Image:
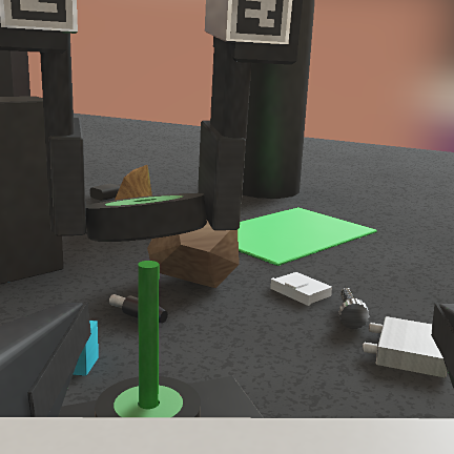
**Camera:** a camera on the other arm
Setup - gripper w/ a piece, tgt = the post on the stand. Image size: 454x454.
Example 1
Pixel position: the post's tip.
(148, 264)
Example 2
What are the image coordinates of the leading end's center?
(148, 231)
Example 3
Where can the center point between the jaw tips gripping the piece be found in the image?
(146, 218)
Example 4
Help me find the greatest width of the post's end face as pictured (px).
21 px
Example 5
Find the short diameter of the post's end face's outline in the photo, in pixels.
7 px
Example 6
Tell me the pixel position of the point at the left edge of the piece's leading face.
(88, 238)
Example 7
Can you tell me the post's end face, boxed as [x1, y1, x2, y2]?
[138, 260, 158, 267]
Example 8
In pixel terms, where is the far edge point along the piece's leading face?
(149, 225)
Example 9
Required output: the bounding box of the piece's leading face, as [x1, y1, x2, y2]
[87, 222, 207, 242]
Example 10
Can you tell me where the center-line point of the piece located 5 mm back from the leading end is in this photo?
(146, 215)
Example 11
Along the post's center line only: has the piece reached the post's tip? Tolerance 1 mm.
no
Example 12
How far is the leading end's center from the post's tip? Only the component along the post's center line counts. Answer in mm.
12.3 mm
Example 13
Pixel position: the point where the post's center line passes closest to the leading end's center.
(148, 227)
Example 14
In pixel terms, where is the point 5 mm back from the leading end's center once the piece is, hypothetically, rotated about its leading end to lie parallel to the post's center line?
(148, 215)
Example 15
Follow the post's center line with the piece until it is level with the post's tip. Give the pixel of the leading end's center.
(148, 269)
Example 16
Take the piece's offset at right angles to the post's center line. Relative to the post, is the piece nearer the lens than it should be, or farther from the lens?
Nearer
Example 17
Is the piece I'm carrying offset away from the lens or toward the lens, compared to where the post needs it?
It's offset toward the lens.
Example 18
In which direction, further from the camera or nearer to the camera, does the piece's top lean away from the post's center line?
further
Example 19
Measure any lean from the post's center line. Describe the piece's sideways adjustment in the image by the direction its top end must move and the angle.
Right, 6.9°
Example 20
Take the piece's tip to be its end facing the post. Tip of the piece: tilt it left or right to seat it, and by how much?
Left by 6.9°
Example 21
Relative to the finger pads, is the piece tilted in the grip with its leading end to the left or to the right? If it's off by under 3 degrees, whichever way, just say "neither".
right
